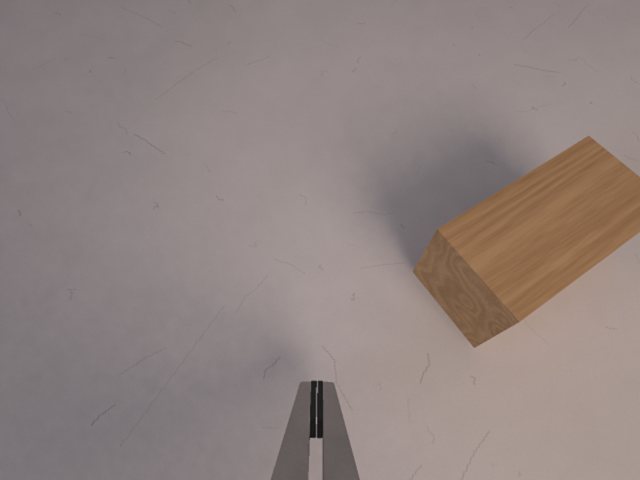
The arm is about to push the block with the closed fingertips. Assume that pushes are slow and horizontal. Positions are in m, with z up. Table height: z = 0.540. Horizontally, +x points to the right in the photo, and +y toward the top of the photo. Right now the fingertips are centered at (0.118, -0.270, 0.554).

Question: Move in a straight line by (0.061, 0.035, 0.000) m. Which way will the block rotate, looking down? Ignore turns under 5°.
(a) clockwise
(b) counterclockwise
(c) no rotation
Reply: c
